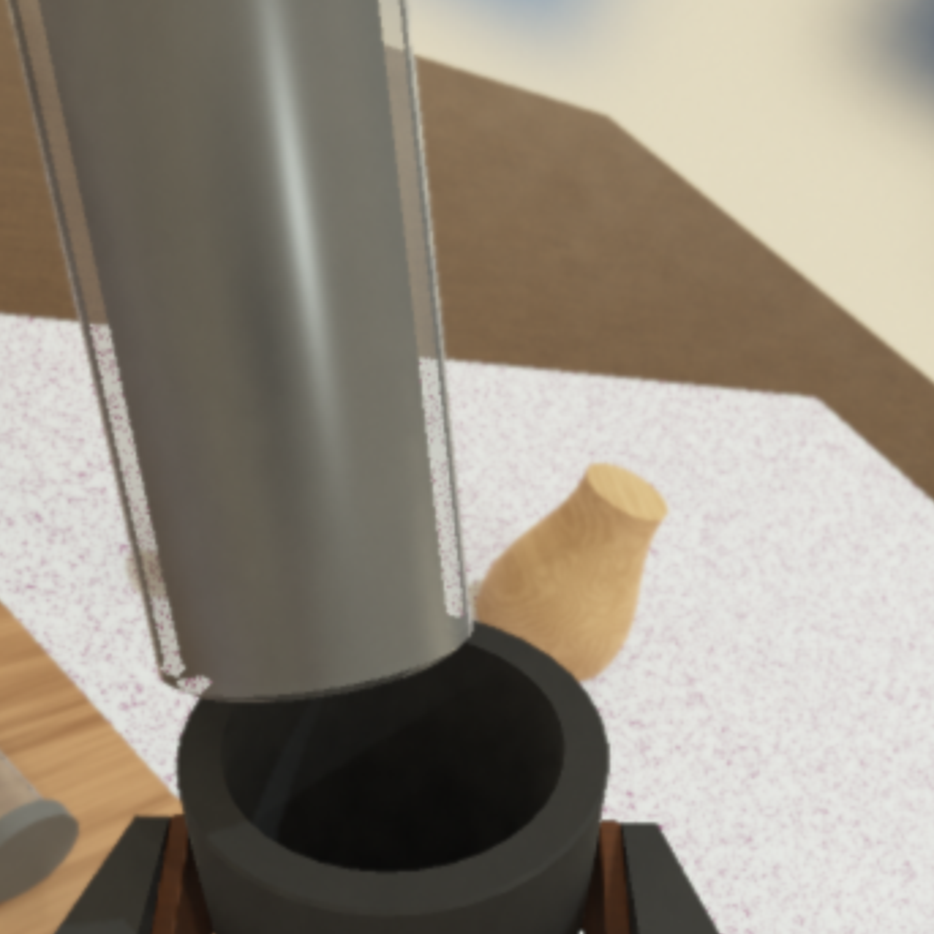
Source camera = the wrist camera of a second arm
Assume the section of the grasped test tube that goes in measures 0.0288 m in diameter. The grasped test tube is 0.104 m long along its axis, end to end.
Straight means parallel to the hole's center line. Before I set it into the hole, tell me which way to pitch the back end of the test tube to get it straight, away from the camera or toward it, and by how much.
Toward the camera by 24.3°
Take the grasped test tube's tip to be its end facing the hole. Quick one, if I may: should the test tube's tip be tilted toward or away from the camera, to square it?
Away
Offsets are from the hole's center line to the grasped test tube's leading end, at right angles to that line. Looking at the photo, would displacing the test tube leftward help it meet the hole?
No
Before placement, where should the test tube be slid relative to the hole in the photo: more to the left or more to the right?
It should be slid more to the right.
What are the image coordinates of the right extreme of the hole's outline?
(561, 727)
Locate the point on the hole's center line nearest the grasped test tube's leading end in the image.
(390, 685)
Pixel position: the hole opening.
(392, 739)
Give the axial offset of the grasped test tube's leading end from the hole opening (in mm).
6.5
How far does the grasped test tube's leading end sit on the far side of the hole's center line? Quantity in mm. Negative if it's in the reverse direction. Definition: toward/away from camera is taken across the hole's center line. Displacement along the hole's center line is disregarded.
4.8
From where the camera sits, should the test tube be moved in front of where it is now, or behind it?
in front
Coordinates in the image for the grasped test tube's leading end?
(317, 656)
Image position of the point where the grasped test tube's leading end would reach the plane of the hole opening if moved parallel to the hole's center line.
(323, 709)
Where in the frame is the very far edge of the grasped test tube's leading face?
(323, 623)
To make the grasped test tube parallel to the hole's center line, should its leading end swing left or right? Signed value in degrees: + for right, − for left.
-4.5
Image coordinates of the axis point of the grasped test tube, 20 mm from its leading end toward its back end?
(280, 427)
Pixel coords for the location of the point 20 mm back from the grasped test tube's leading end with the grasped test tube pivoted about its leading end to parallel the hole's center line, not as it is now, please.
(298, 455)
